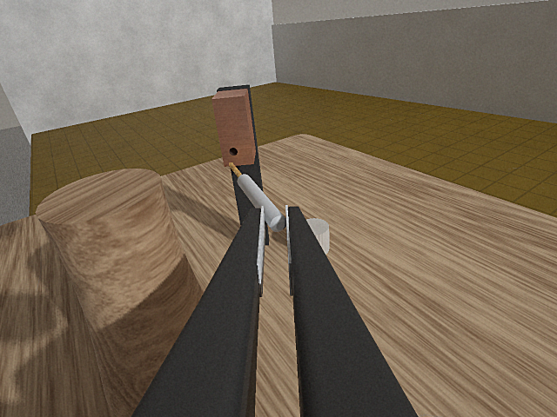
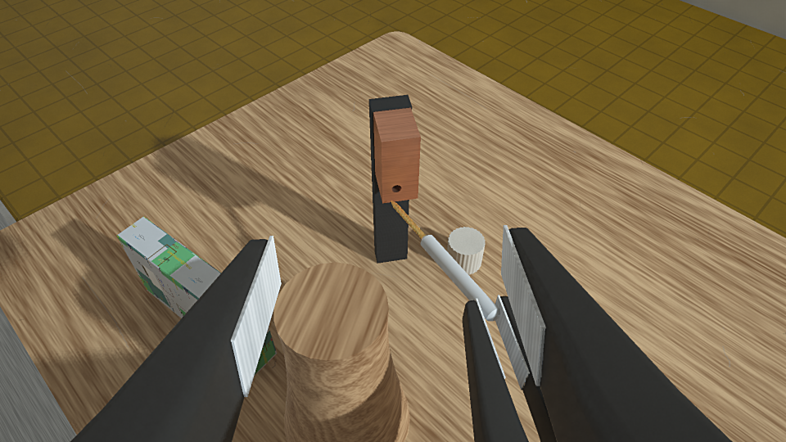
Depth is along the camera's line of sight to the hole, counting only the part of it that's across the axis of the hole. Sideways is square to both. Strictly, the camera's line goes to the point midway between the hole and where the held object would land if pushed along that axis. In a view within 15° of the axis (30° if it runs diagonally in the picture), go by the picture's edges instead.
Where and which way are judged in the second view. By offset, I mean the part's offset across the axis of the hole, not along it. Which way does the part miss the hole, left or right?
left

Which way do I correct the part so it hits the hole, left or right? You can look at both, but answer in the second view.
right

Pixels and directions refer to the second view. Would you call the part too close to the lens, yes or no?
No

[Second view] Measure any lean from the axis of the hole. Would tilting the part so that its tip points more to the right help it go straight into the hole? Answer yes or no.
yes

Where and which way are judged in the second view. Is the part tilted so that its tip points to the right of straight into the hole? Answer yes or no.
no
